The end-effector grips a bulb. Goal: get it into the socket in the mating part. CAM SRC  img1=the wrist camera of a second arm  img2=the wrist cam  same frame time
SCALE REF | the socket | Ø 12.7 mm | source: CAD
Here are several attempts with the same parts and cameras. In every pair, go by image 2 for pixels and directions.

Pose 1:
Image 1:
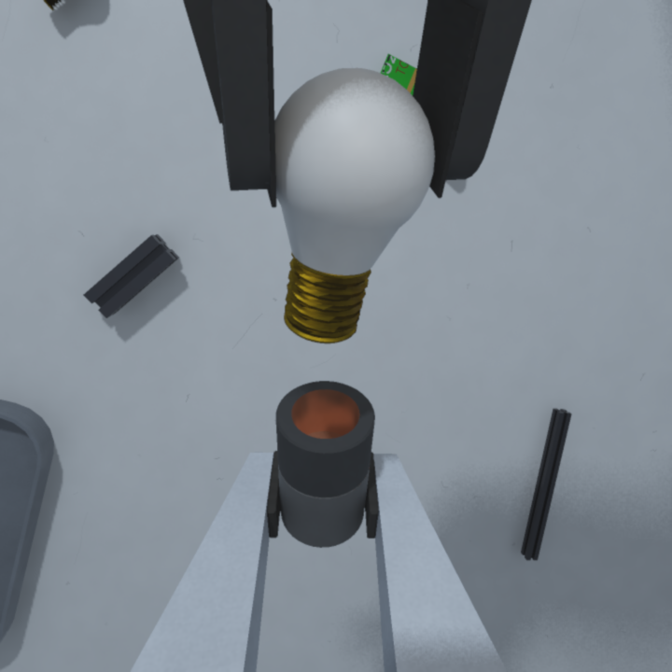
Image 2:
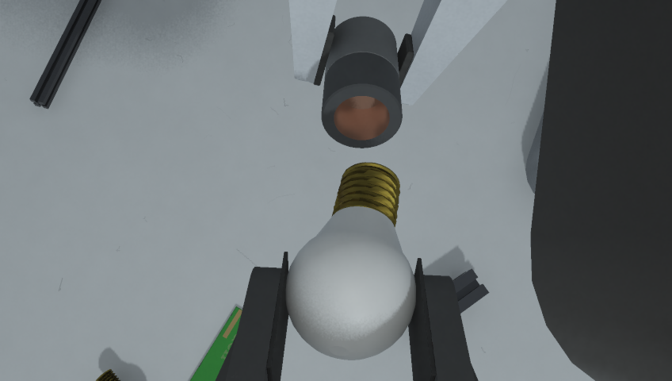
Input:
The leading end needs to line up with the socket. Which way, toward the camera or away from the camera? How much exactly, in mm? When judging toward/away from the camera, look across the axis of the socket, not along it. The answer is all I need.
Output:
Away, 1.5 mm
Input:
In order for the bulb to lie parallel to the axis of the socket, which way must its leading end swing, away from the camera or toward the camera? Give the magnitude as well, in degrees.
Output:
Toward, 1°
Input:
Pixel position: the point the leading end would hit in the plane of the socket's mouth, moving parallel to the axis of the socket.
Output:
(369, 113)

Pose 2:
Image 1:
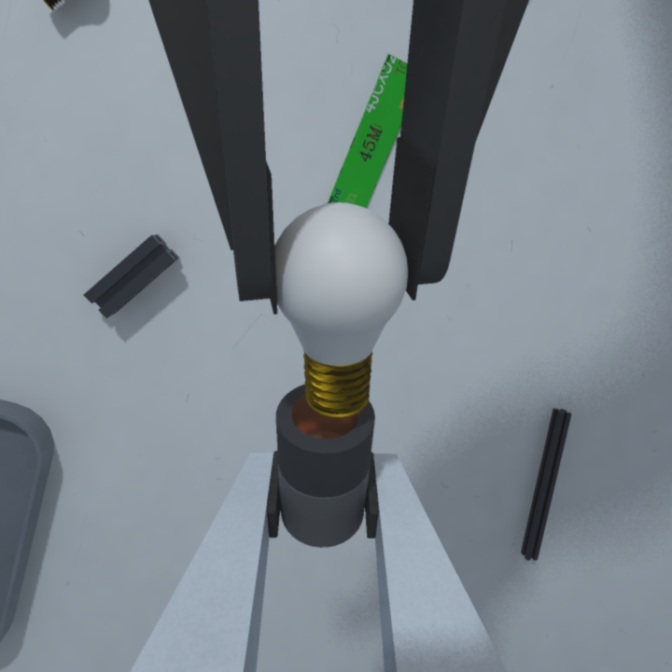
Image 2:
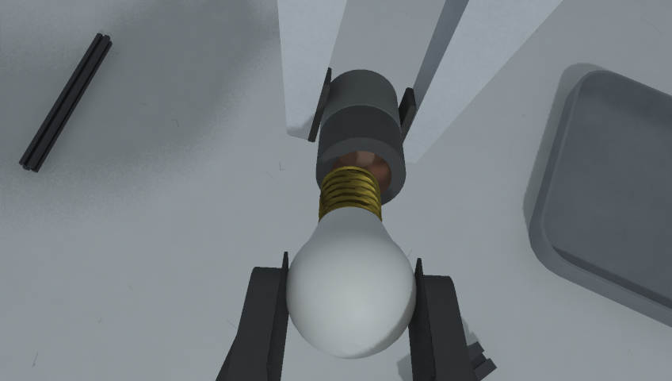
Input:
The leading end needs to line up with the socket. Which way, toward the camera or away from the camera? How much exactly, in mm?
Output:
Away, 0.1 mm
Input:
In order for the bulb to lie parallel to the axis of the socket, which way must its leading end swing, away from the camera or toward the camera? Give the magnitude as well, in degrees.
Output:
Away, 3°
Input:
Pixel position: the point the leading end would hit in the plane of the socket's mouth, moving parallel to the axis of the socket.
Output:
(350, 176)

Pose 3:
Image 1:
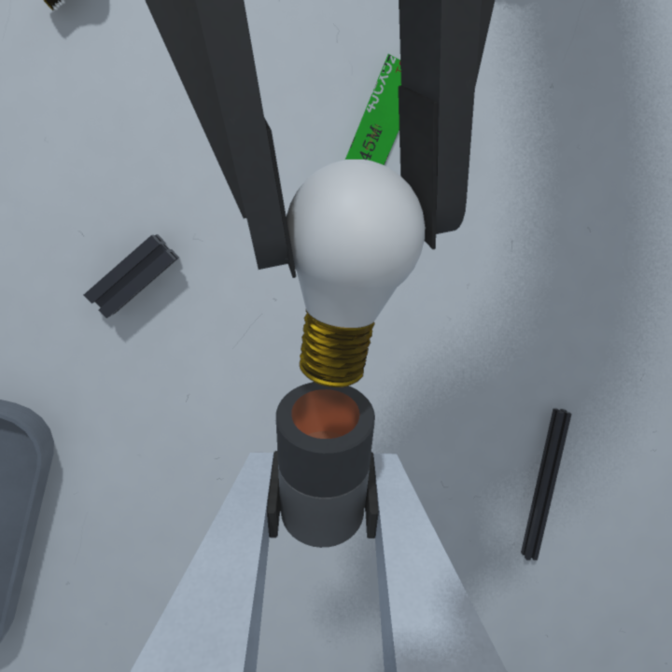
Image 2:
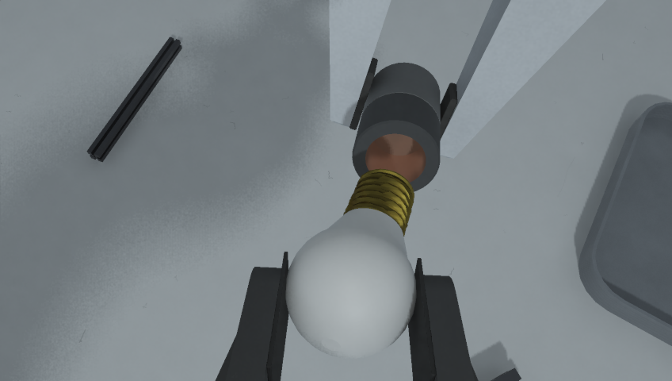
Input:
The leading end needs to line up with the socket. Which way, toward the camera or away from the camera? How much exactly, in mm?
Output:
Toward, 1.4 mm
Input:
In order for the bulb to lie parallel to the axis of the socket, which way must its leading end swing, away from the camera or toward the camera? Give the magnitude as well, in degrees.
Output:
Away, 5°
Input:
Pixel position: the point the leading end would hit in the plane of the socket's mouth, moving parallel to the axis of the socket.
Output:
(389, 165)
